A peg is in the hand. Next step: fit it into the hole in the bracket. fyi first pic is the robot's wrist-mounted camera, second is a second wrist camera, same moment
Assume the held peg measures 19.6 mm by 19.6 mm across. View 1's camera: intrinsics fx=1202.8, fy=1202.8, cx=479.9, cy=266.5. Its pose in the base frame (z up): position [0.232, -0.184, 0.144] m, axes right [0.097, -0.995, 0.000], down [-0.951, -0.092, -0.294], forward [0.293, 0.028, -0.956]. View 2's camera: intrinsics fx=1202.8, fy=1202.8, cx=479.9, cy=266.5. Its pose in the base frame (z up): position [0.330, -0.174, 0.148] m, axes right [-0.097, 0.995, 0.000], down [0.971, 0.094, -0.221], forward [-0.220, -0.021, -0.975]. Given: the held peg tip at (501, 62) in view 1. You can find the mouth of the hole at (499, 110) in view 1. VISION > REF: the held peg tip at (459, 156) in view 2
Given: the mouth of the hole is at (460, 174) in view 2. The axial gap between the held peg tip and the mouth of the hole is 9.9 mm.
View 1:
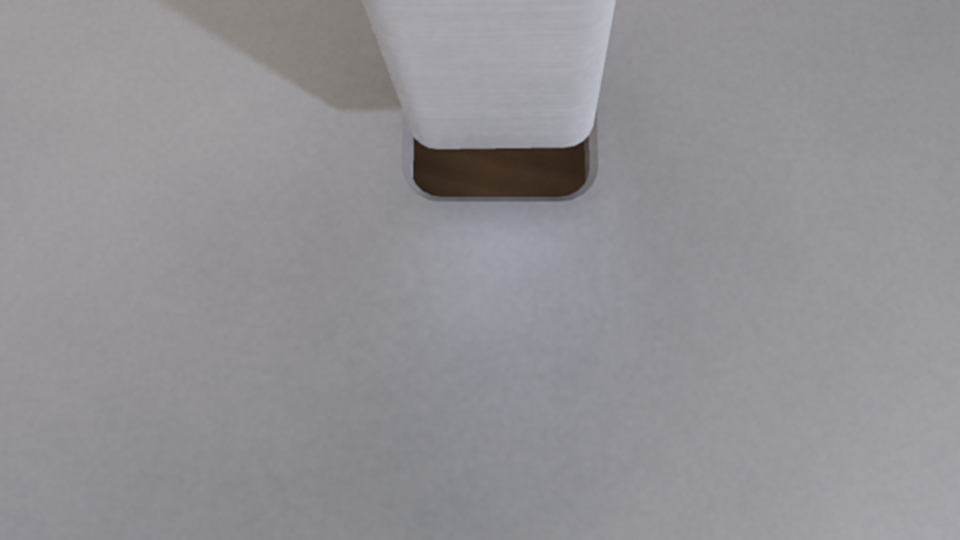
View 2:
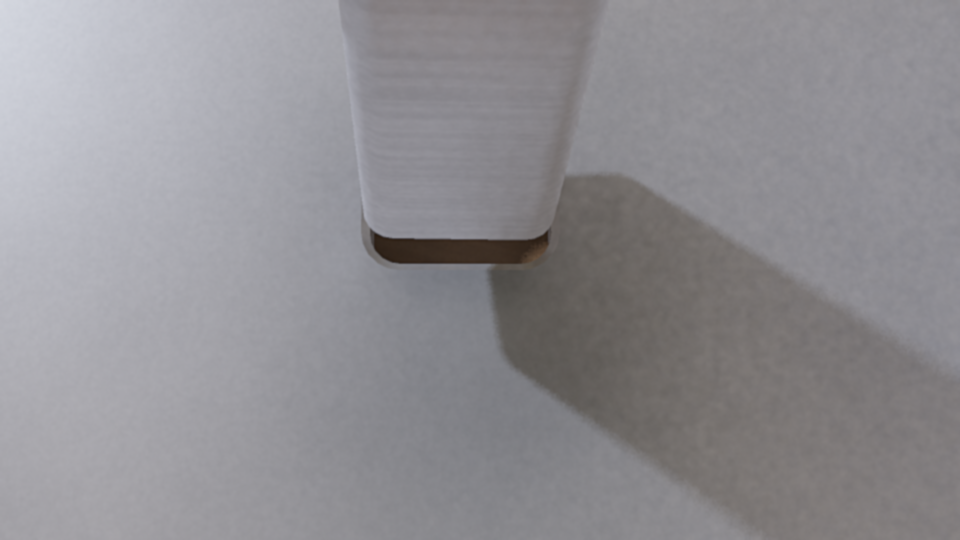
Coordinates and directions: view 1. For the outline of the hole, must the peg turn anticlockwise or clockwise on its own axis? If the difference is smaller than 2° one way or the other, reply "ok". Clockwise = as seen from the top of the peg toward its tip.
ok
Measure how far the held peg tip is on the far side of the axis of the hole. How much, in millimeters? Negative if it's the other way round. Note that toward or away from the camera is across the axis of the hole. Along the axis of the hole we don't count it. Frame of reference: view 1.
+1.1
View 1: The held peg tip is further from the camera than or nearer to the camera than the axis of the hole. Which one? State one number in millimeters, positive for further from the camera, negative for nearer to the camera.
+1.1
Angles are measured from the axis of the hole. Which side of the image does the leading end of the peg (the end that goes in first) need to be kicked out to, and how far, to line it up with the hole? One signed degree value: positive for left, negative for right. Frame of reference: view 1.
2°
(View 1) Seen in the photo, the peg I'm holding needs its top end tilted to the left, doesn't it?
No
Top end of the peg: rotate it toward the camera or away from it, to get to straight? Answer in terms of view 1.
Away
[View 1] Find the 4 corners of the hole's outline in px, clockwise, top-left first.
(412, 30), (586, 30), (591, 194), (409, 194)
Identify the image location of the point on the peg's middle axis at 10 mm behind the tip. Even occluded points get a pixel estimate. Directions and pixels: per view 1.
(498, 29)
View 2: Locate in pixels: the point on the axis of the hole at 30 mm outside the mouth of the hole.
(455, 74)
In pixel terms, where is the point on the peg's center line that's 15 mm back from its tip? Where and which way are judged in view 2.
(463, 86)
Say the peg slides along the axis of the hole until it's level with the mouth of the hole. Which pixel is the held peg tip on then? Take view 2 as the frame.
(460, 183)
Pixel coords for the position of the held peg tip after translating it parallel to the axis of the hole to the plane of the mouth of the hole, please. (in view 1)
(499, 101)
